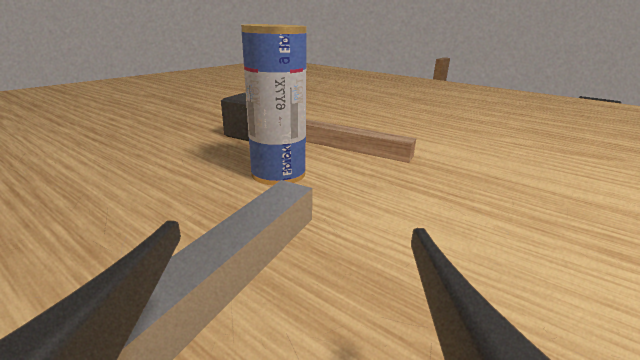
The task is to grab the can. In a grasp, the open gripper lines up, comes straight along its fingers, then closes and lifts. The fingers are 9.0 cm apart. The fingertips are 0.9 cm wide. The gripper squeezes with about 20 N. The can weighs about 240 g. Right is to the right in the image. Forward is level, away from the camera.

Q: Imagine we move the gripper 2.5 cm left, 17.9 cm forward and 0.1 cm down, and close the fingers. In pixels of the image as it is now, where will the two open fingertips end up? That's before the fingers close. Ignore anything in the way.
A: [227, 111] and [332, 114]

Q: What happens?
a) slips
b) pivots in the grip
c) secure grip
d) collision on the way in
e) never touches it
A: a
